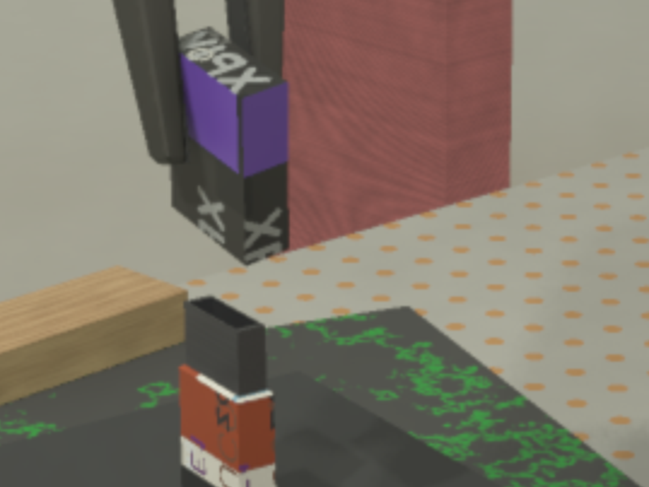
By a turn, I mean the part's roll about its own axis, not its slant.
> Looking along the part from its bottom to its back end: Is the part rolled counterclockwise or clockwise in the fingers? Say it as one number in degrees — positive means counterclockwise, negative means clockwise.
-8
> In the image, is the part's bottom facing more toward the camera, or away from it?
away
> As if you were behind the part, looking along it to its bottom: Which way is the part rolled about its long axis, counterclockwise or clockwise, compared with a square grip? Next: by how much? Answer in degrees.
counterclockwise, 8°
